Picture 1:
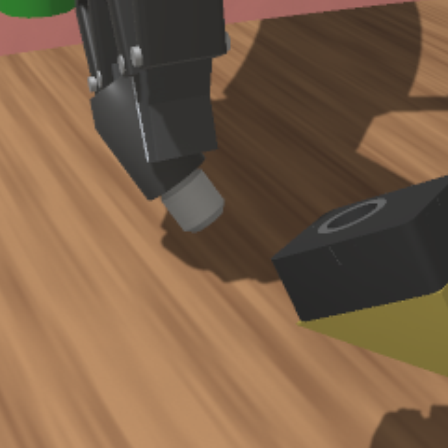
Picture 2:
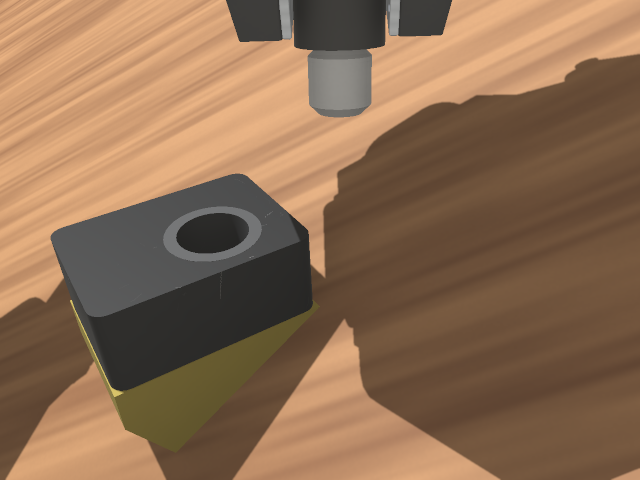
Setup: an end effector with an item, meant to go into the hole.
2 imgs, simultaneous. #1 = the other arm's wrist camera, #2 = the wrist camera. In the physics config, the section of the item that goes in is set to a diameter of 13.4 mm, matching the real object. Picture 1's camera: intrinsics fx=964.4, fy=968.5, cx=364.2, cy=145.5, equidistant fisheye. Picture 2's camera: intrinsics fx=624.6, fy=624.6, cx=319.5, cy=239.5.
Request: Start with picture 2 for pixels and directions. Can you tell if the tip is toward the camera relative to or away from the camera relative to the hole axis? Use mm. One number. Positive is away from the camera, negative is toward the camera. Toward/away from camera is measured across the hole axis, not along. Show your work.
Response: Picture 2: tip at (340, 112), hole at (212, 232)
Picture 1: tip at (208, 221), hole at (352, 216)
Let g be the gap along the axis, d the offset away from picture 2's camera, and s the offset to the right in picture 2
s ≈ 27.8 mm
In picture 2 it looks 21.3 mm out along the axis: 0.84 g + 0.54 d - 0.07 s = 21.3
In picture 1 it looks -34.9 mm across the axis (right is positive): -0.88 d - 0.47 s = -34.9
Solving: g = 11.7 mm, d = 24.8 mm
Answer: +24.8

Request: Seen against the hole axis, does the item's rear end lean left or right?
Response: Right

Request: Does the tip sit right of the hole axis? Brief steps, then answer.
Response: Tip at (340, 112), hole at (212, 232)
Gap along the axis ≈ 11.9 mm
Pushed straight in, it lands at (341, 161)
Its miss has a component of 133.1 px right
Scale that way ≈ 4.78 px/mm
Offset = 133.1 / 4.78 = 27.8 mm
Answer: Yes

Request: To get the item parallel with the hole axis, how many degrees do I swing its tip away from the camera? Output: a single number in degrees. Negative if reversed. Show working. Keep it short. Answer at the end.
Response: If it were straight, the item would be seen about 67° from end-on
It's seen about 78° from end-on
Its rear end leans 78 - 67 = 11° away from the camera, so its tip points toward the camera
Answer: +11

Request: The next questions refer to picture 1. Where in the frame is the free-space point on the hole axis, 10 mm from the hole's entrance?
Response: (335, 180)

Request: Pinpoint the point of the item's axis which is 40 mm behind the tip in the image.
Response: (117, 97)

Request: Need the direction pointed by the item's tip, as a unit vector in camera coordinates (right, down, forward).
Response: [0.56, 0.80, 0.22]

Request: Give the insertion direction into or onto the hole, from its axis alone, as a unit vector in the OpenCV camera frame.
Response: [0.41, 0.90, 0.15]

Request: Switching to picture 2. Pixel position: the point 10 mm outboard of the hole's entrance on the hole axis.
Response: (205, 187)

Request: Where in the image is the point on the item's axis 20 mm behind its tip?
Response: (339, 14)

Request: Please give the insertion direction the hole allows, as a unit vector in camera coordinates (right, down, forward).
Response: [0.04, 0.82, 0.57]

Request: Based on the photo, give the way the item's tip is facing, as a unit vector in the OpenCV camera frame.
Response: [0.02, 0.92, 0.40]

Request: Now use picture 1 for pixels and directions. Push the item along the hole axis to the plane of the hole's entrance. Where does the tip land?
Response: (227, 261)

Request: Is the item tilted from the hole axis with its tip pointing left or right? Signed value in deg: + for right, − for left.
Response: +11
